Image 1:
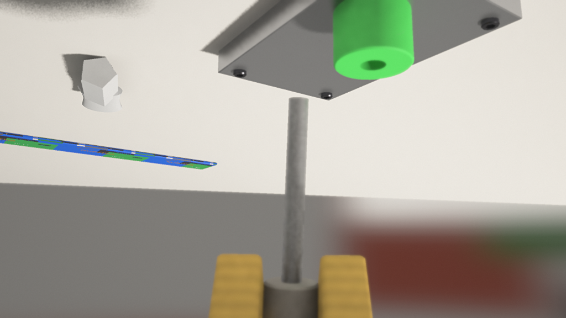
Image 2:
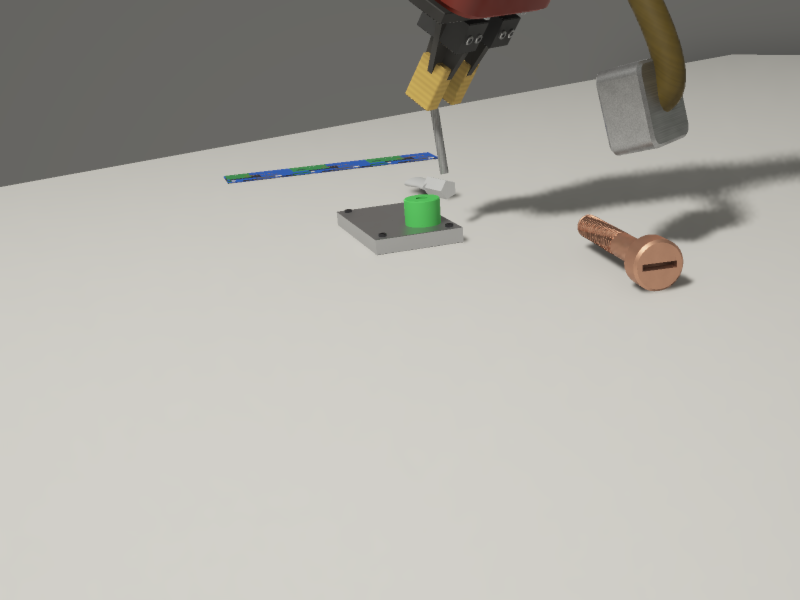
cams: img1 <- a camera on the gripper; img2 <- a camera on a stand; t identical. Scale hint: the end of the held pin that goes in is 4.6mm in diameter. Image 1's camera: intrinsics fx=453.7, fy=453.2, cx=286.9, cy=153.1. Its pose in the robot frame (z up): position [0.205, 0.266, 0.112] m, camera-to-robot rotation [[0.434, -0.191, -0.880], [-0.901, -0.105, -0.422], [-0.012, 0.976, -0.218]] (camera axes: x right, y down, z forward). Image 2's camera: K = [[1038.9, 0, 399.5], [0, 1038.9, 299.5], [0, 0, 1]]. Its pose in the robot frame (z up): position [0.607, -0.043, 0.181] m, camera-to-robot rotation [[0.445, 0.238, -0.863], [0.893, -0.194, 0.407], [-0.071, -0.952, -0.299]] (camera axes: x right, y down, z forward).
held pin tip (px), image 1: [298, 99]
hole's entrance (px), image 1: [373, 65]
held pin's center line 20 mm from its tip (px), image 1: [295, 184]
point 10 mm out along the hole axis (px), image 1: [374, 104]
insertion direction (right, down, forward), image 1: [0.01, -0.98, 0.22]
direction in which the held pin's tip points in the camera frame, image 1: [0.04, -1.00, 0.08]
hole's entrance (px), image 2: [421, 197]
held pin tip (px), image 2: [444, 173]
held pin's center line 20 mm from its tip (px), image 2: [438, 136]
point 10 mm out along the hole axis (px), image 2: [420, 179]
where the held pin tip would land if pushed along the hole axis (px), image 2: [445, 191]
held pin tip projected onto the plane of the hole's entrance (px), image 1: [299, 59]

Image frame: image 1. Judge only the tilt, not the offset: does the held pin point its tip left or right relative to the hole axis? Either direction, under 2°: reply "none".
right

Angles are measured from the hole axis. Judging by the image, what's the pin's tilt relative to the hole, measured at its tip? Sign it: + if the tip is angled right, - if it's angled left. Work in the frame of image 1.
3°

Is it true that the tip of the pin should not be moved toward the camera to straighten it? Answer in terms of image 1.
Yes

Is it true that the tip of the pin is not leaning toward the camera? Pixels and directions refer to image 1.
No

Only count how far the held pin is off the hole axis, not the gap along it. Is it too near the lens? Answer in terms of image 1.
Yes
